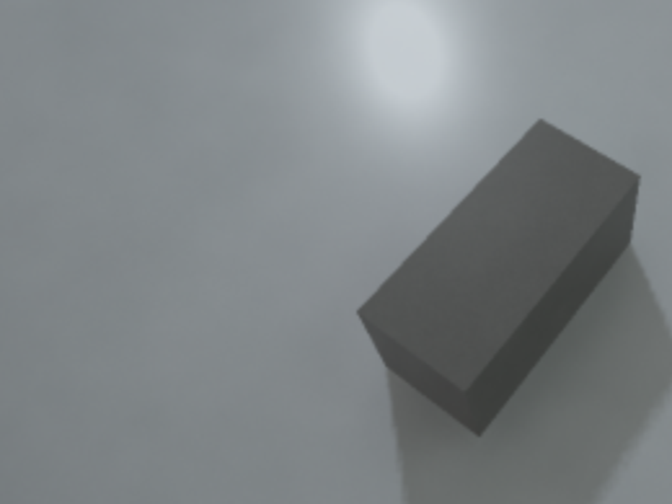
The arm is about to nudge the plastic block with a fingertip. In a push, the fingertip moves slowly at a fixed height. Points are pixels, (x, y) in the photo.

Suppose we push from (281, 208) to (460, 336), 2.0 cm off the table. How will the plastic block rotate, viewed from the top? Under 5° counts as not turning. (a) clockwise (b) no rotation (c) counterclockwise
c
